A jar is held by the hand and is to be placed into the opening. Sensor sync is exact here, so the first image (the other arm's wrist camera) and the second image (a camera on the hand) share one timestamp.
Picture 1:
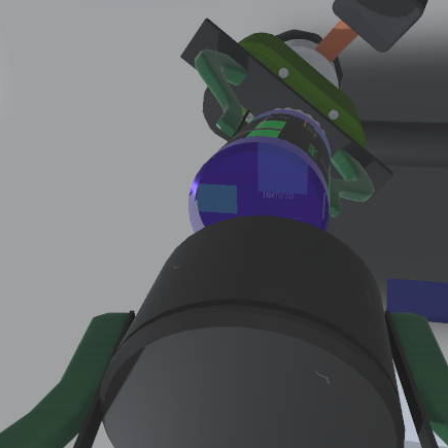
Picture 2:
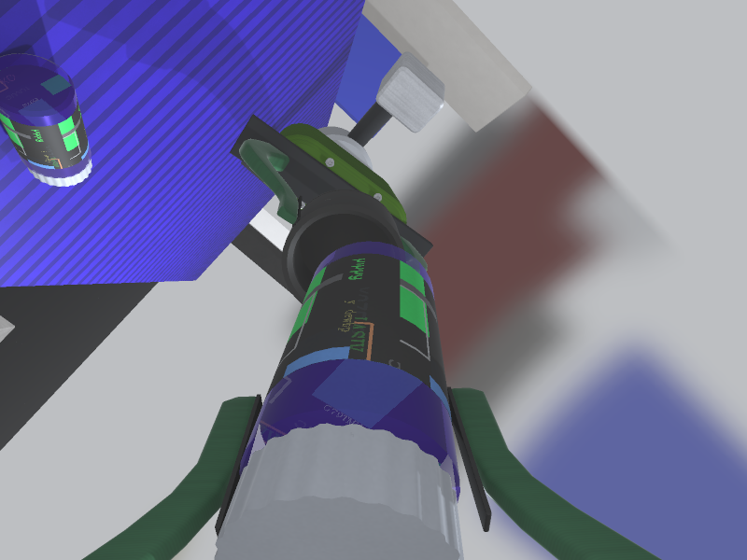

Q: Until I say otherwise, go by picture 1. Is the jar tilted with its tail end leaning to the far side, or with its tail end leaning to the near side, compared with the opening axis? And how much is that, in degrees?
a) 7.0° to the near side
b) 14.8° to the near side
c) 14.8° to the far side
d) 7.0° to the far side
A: d

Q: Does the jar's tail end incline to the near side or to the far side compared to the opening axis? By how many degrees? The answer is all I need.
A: 7.0° to the far side

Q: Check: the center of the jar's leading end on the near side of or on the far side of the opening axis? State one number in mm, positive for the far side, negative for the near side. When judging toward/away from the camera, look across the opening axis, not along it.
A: -6.2

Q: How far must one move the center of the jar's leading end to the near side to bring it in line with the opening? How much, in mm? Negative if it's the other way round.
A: -6.2

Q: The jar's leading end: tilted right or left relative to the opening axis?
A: left

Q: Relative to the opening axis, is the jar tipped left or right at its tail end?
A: right
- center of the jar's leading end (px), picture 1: (256,215)
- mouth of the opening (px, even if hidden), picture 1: (267,315)
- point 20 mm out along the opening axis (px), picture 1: (275,264)
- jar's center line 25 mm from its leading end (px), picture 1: (268,188)
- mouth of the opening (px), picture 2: (344,265)
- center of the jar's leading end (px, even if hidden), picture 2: (371,294)
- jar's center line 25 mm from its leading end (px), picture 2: (366,341)
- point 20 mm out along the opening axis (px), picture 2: (343,286)
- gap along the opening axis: 31.9 mm
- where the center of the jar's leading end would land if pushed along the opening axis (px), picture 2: (368,260)
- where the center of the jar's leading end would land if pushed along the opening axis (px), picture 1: (236,285)

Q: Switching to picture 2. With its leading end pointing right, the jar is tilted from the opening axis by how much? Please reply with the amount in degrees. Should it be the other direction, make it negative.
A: 5.7

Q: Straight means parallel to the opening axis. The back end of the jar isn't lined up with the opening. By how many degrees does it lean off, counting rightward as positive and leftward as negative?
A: -5.7°
